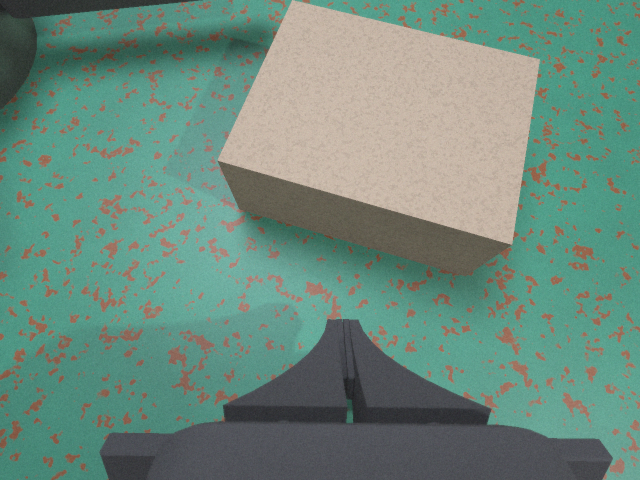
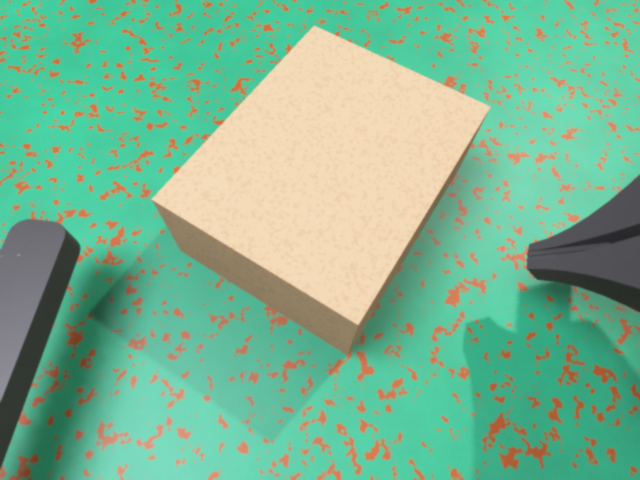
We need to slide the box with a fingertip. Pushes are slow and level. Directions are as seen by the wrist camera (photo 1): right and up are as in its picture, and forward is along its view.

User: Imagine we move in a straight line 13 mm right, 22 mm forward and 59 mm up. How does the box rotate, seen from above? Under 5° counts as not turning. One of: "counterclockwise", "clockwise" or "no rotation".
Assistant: no rotation
